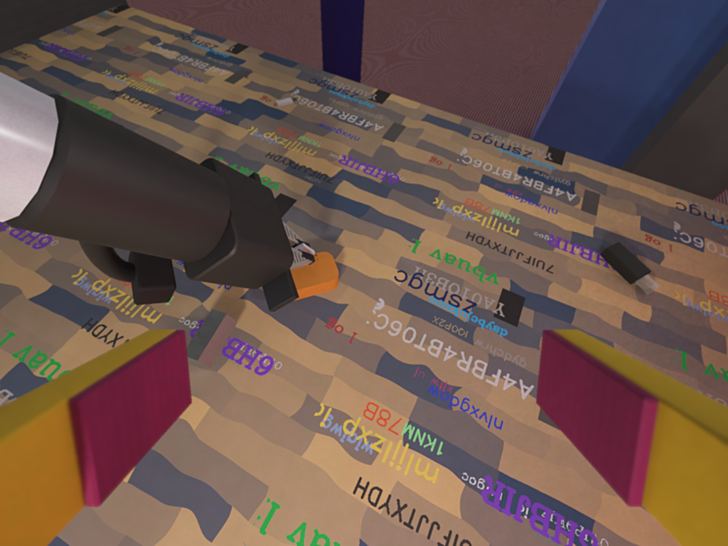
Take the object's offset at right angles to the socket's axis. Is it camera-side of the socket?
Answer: Yes.

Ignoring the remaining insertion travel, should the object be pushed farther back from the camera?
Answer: Yes.

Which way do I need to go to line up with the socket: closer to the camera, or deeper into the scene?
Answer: Deeper into the scene.

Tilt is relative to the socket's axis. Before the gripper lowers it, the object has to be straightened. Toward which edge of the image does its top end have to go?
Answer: Right

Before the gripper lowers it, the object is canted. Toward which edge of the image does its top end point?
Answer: Left

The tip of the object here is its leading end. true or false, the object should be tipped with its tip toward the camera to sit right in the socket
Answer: true
